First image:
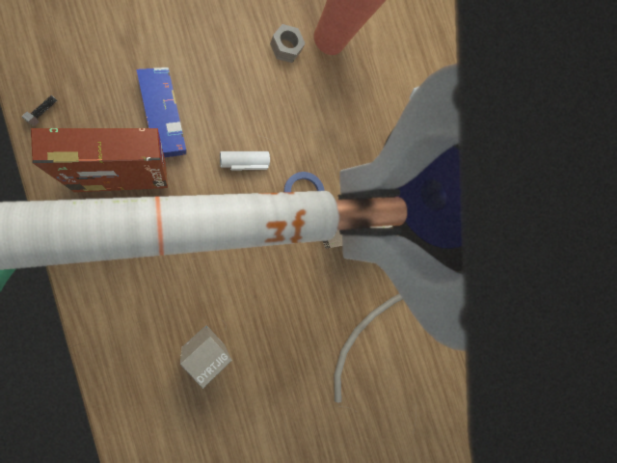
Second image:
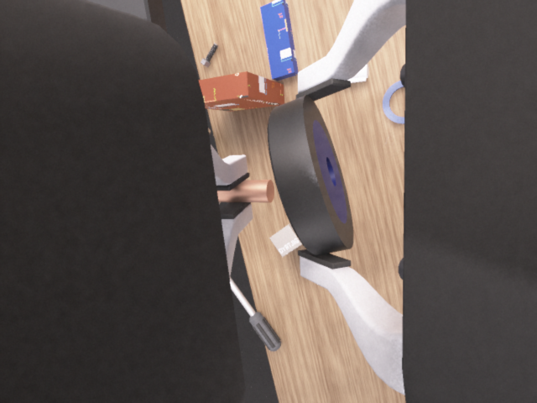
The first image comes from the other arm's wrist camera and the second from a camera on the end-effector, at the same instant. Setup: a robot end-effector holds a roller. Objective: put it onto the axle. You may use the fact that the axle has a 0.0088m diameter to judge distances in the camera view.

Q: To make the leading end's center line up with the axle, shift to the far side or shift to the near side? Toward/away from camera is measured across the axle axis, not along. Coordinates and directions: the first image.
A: Far side
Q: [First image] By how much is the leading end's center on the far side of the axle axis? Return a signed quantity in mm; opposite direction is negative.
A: -2.1
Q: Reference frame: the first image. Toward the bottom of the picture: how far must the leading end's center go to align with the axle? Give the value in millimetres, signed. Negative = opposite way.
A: +4.5
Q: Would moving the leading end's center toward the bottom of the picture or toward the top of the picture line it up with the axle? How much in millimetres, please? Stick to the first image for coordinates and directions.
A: Down, 4.5 mm
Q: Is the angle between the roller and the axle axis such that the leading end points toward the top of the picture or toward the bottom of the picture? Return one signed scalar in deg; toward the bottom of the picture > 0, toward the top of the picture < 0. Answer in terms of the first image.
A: +14
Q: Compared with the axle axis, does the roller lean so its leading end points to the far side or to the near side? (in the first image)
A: Near side
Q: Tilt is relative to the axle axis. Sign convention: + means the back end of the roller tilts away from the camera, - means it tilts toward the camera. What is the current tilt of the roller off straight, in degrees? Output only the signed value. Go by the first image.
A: +5
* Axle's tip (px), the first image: [398, 211]
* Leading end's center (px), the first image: [433, 195]
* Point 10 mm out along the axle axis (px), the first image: [423, 209]
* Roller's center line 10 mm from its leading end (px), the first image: [454, 187]
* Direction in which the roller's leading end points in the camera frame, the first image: [-0.85, 0.32, -0.42]
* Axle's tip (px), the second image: [270, 191]
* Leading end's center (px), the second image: [299, 180]
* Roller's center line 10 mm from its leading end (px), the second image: [326, 173]
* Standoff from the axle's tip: 12.4 mm
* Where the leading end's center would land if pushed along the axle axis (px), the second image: [267, 181]
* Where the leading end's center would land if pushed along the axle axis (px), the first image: [401, 196]
